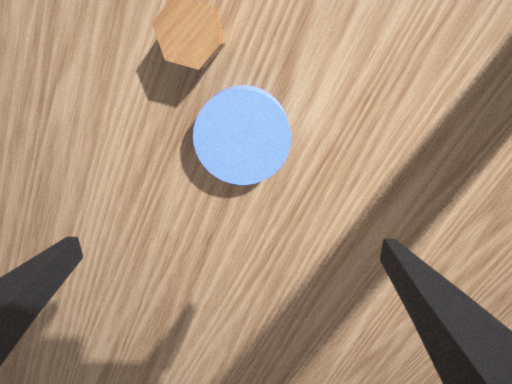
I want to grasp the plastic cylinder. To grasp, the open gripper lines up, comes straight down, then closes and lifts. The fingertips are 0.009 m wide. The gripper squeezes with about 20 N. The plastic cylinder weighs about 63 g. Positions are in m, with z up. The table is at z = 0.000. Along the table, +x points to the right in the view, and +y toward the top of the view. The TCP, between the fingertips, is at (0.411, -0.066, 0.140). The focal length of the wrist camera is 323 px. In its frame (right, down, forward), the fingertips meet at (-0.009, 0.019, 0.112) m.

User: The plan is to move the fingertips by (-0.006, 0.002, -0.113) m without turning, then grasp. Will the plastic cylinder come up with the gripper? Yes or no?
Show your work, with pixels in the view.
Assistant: Open fingertips: (157, 145) and (314, 146)
Their height above the table: 0.027 m
Way in: clear.
Between the pads: nothing. They close 0.007 m short of it.
Answer: No
